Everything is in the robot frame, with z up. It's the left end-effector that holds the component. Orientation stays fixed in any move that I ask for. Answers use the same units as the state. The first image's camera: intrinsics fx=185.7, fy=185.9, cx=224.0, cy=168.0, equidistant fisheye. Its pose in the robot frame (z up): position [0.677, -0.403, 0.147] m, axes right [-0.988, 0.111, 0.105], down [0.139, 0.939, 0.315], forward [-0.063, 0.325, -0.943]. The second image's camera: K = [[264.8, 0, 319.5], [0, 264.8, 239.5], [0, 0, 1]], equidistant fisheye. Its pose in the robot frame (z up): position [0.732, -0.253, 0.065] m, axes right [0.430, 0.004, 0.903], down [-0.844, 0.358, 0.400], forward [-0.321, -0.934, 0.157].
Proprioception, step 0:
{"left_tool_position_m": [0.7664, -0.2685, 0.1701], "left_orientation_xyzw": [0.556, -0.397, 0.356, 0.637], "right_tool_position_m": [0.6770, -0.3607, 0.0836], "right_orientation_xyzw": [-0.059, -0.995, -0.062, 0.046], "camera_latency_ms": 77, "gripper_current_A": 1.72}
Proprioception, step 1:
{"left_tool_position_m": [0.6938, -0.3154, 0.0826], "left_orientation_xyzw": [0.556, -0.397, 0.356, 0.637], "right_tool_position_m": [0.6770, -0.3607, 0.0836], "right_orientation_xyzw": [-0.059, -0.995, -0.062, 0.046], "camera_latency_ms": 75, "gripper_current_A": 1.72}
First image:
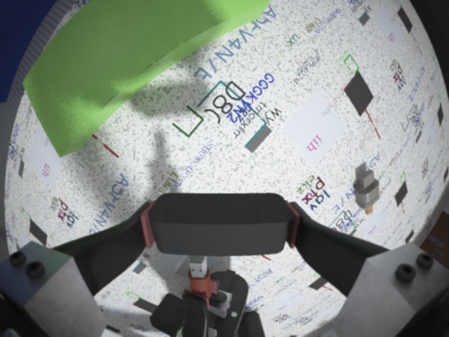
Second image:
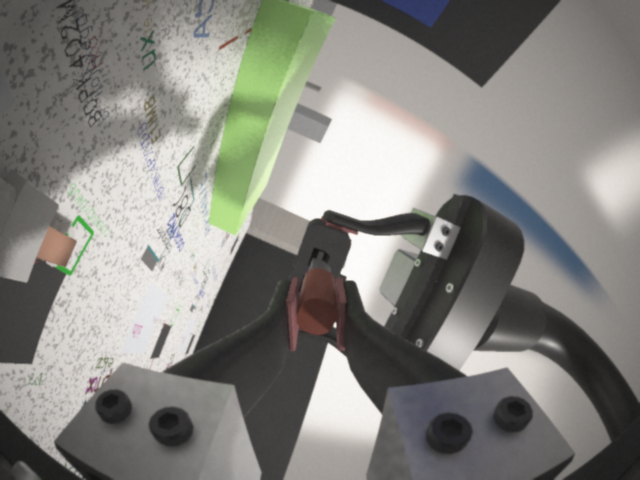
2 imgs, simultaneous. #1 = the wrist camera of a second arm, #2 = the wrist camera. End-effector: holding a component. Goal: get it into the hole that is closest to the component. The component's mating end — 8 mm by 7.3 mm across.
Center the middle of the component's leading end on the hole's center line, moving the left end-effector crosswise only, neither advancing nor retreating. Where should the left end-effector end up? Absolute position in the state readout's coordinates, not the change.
[0.6938, -0.3154, 0.0826]
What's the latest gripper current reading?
1.72 A
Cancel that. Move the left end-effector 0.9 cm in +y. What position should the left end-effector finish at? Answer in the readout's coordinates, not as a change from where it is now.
[0.6938, -0.3064, 0.0826]
